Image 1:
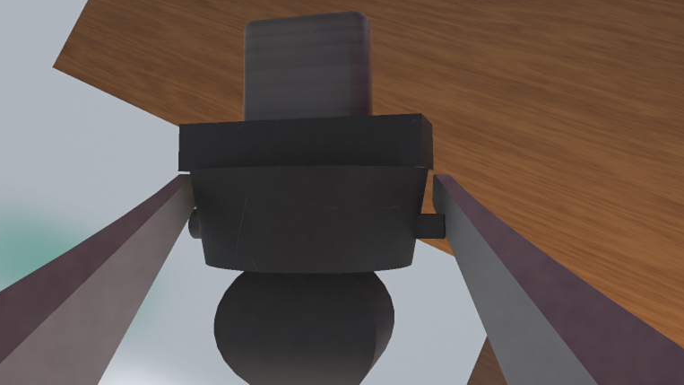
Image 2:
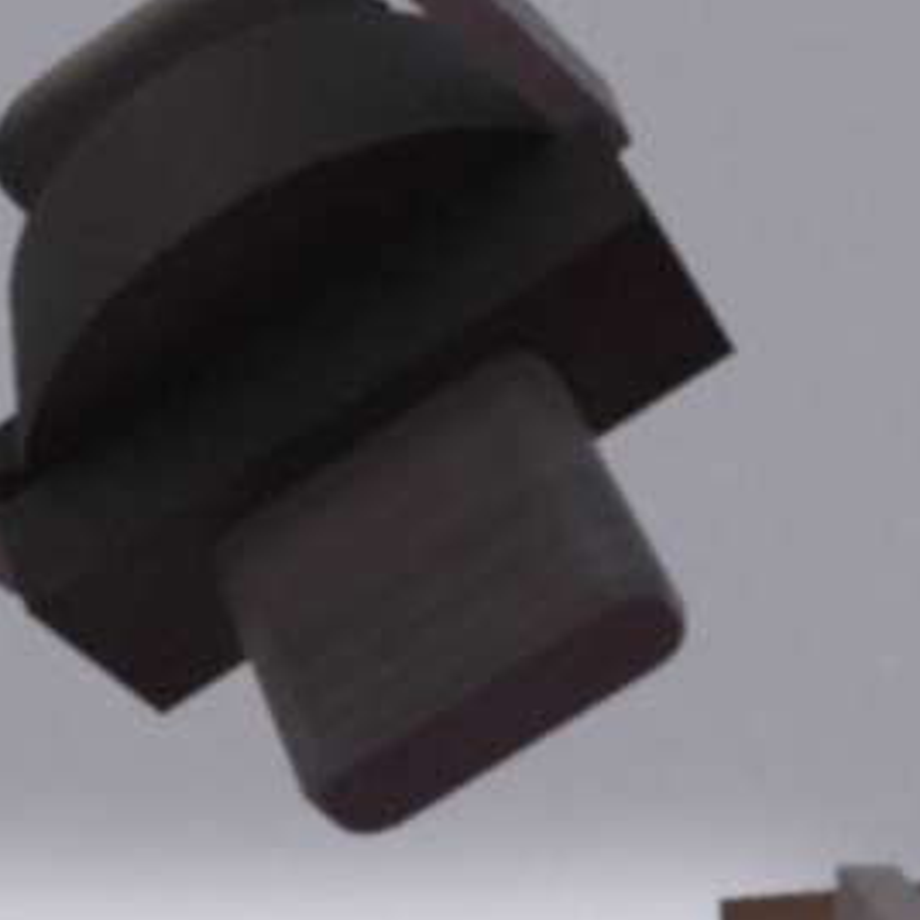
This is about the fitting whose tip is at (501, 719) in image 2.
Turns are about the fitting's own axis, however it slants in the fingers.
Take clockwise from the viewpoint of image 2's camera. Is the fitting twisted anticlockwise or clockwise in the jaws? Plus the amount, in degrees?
16 degrees clockwise
